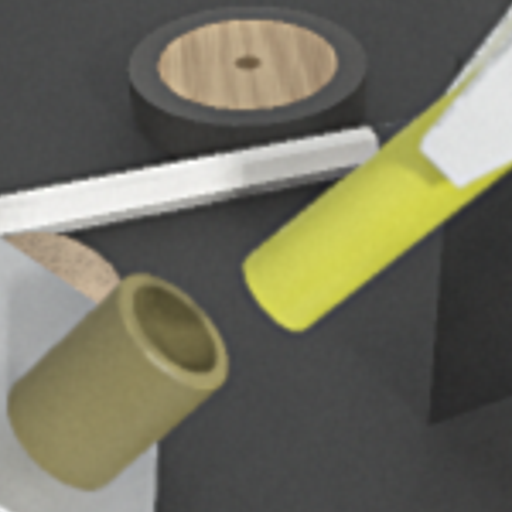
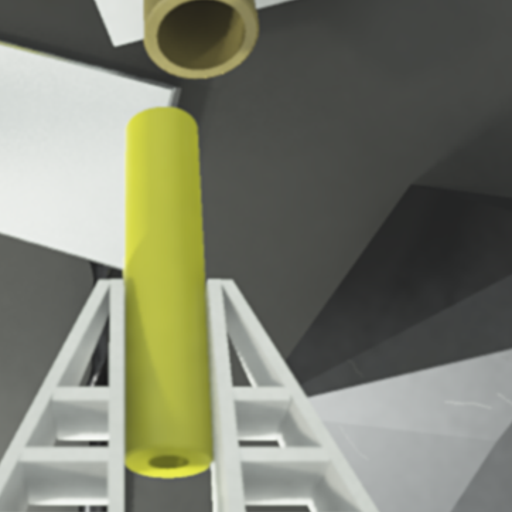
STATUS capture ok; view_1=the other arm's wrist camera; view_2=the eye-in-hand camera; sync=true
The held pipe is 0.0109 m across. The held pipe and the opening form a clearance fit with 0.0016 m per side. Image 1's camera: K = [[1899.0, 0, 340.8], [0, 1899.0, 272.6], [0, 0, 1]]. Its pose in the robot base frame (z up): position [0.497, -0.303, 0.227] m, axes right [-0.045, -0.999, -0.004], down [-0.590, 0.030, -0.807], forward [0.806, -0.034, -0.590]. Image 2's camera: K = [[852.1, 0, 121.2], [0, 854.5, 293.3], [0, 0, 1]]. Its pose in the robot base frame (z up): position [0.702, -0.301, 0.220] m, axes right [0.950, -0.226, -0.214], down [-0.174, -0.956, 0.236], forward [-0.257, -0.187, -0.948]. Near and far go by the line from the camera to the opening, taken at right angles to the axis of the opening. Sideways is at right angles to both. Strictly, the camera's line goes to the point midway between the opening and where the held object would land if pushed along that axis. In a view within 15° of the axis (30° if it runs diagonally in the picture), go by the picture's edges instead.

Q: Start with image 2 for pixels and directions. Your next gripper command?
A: Swing the held pipe's tail end 3° toward the viewer, pivoting on its tip. Shift the held pipe 7 mm to the right and 3 mm toward the viewer. Then push it straight in.
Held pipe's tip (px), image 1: (277, 292)
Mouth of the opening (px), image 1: (175, 329)
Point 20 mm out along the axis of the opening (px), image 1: (282, 231)
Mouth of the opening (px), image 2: (201, 35)
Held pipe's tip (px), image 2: (161, 131)
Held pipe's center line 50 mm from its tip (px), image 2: (168, 449)
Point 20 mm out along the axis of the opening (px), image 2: (208, 127)
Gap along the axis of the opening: 17 mm
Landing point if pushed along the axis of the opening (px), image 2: (158, 56)
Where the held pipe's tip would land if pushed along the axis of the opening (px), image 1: (185, 374)
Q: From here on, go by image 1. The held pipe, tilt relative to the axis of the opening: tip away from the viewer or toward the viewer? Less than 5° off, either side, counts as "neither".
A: neither
